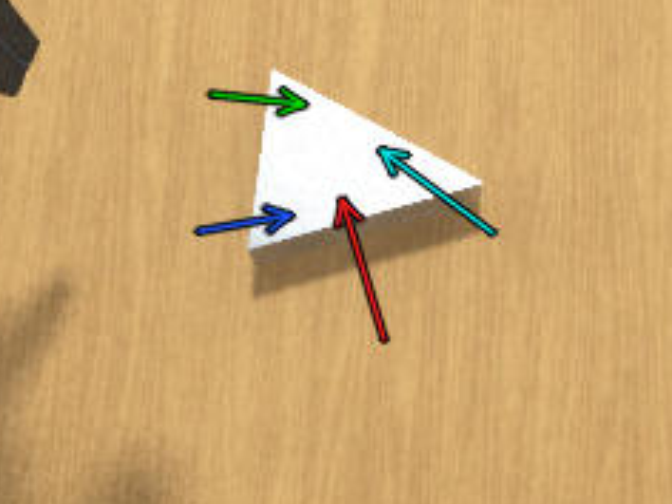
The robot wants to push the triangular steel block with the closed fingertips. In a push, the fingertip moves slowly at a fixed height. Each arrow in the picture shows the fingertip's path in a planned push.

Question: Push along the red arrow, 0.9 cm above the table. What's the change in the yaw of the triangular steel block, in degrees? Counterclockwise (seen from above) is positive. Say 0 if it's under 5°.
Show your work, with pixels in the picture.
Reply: The push goes from (384, 339) to (342, 200).
In the picture, it goes mostly up.
The center of mass is at (336, 176).
The push's line passes through the center of mass.
Pushing up, through the center of mass, slides it with almost no turn.
Answer: 0
